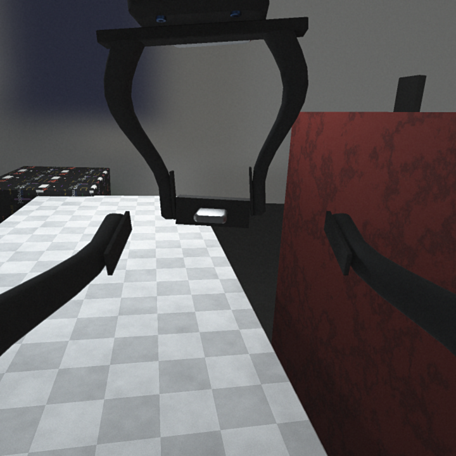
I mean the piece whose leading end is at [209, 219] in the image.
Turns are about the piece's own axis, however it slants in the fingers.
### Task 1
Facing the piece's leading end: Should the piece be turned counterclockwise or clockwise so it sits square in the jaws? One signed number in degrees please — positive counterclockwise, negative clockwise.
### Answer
5.7
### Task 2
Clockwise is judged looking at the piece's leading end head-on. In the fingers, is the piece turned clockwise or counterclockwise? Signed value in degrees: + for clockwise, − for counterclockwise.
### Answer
5.7
